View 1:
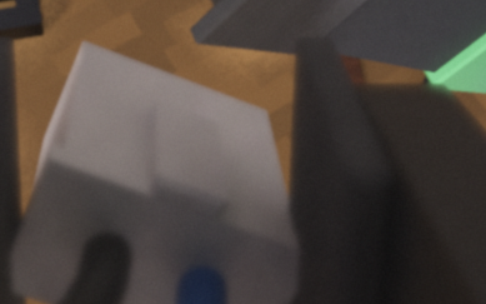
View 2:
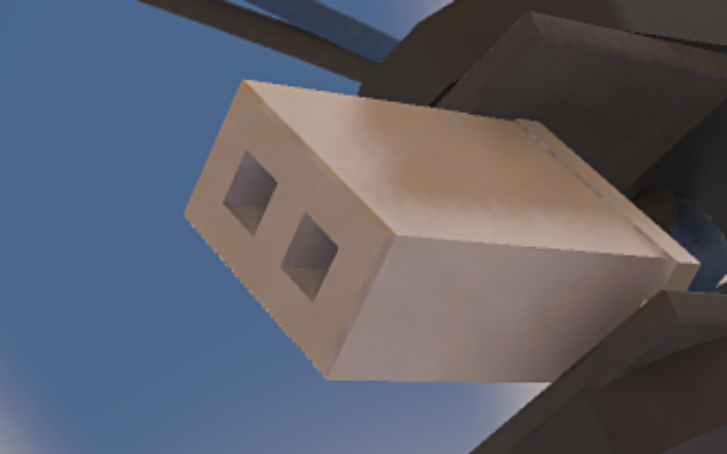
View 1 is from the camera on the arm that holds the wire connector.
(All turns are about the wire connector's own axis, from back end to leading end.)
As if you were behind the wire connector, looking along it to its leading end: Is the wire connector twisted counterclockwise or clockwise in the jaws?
clockwise
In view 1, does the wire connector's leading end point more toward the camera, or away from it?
away
